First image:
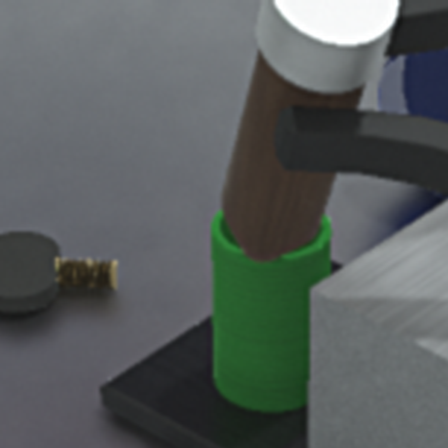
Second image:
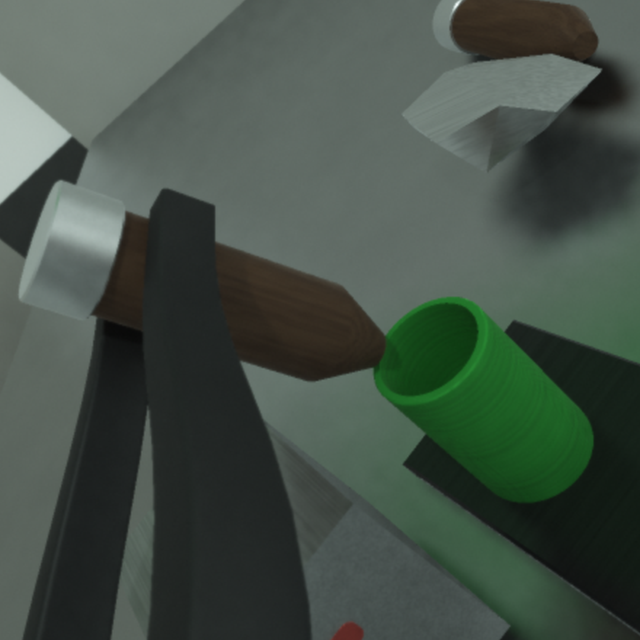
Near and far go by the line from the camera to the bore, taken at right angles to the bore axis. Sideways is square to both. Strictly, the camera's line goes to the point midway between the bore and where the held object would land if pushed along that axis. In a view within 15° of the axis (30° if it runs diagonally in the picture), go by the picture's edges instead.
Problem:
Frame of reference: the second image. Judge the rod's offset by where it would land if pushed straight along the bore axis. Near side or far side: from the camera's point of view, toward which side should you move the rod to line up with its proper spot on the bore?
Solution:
Near side
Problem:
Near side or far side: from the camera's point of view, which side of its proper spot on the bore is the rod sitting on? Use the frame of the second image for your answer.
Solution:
Far side
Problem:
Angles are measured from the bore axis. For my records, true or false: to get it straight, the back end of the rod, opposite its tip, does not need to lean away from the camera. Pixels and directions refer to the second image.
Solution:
True
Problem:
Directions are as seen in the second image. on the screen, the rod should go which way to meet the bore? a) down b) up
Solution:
b
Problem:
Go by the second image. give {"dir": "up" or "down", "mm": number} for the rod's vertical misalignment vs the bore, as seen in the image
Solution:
{"dir": "down", "mm": 8.0}
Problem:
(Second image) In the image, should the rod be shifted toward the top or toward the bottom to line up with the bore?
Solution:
Toward the top
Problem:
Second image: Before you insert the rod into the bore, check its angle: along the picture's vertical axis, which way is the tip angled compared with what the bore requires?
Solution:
Up
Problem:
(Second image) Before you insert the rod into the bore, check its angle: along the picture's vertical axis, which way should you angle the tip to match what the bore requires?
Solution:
Down
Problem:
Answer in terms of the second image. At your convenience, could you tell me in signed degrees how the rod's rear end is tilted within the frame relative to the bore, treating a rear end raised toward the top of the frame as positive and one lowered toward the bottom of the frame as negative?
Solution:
-21°
